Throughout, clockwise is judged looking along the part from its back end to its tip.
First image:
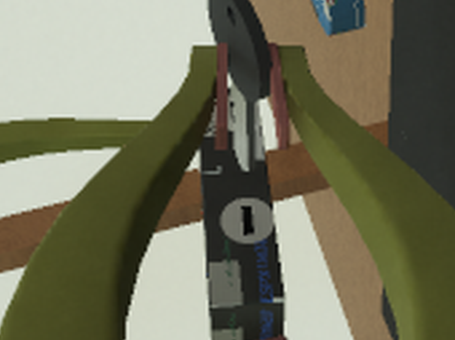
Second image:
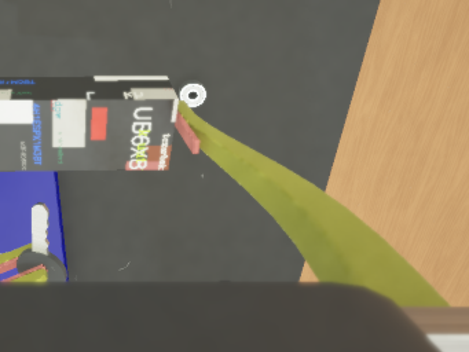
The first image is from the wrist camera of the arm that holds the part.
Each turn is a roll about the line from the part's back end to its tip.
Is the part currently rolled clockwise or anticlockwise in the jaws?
anticlockwise
